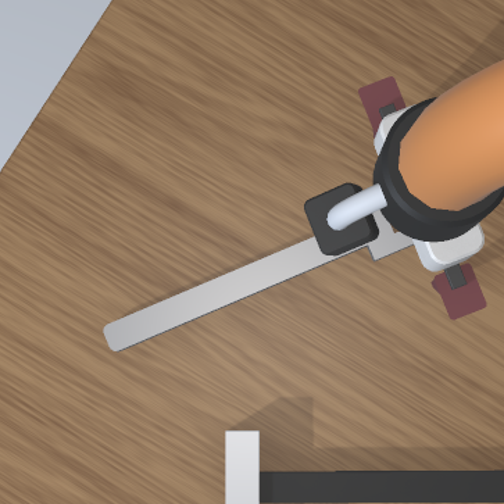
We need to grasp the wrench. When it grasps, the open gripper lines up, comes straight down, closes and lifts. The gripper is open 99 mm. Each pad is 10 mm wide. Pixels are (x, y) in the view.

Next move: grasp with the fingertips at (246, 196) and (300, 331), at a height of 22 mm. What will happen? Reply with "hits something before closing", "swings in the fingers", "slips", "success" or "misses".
misses
